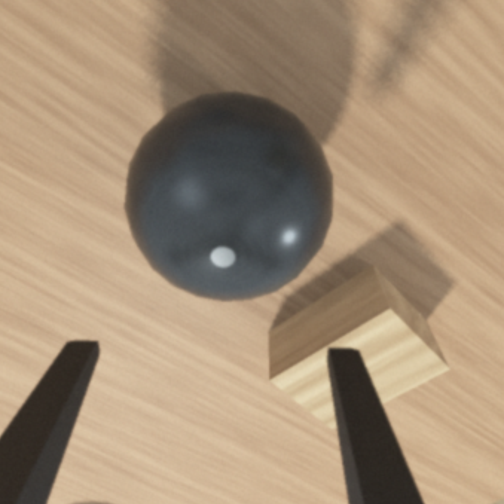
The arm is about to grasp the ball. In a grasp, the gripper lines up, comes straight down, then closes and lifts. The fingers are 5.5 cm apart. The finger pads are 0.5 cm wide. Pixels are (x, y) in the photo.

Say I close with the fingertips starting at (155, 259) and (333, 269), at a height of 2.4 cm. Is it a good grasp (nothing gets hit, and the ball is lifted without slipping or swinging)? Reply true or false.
false
